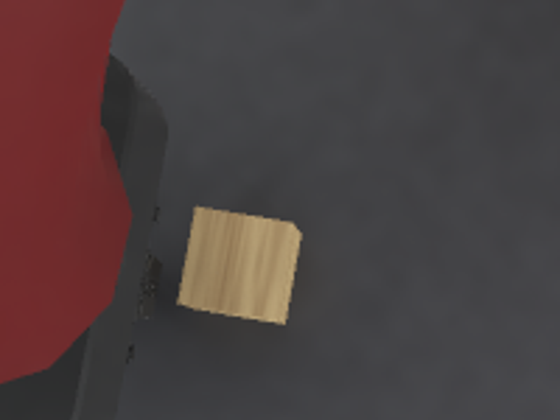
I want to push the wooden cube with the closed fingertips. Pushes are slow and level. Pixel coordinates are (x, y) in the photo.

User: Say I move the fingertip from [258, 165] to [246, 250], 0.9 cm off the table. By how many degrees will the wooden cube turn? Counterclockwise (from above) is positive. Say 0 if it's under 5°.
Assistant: 0

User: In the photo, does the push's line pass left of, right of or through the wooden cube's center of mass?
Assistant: Through it

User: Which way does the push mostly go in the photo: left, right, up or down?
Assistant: down
